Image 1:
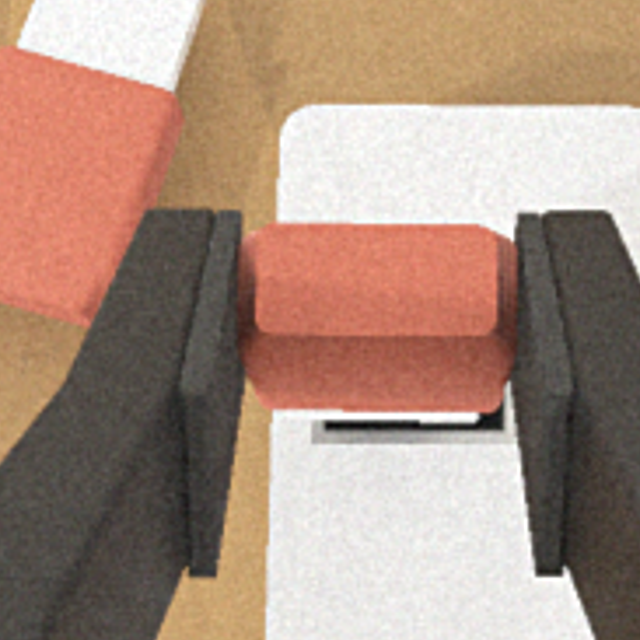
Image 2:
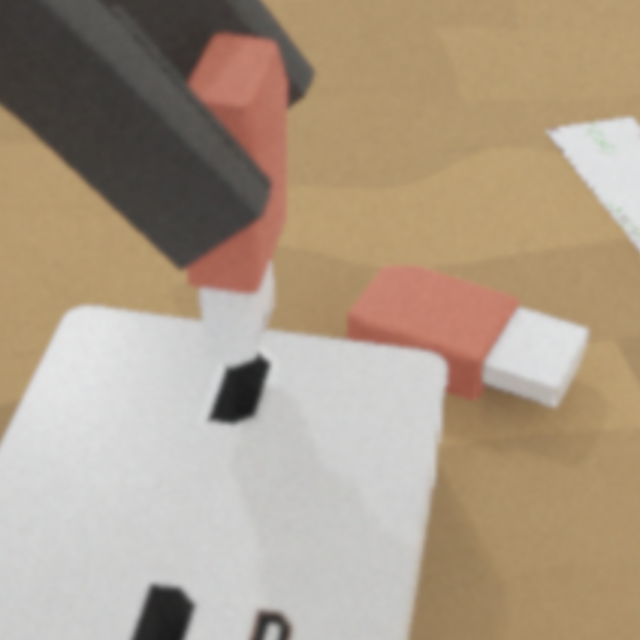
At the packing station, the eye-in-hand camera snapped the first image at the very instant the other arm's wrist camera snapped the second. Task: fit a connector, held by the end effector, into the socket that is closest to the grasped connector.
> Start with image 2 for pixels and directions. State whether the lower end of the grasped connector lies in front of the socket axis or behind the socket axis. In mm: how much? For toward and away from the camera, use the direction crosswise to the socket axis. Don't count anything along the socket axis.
3.4 mm behind
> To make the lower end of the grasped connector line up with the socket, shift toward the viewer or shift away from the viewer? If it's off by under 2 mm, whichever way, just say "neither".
toward
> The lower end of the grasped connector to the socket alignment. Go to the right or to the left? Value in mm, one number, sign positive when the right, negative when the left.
-0.5
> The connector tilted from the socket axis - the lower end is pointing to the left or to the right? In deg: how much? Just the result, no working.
0.7° left
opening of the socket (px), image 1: (414, 396)
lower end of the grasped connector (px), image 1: (382, 384)
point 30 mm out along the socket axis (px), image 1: (421, 338)
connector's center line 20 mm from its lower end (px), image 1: (380, 342)
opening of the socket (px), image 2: (241, 386)
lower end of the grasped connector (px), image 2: (242, 329)
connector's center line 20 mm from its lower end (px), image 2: (237, 220)
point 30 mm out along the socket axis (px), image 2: (232, 228)
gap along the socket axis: 8.9 mm
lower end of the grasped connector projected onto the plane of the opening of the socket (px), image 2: (244, 372)
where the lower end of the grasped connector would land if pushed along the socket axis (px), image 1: (382, 399)
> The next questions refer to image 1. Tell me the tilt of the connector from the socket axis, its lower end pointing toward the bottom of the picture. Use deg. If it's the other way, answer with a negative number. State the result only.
+0.6
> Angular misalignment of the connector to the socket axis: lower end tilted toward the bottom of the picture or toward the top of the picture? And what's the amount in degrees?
0.6° down
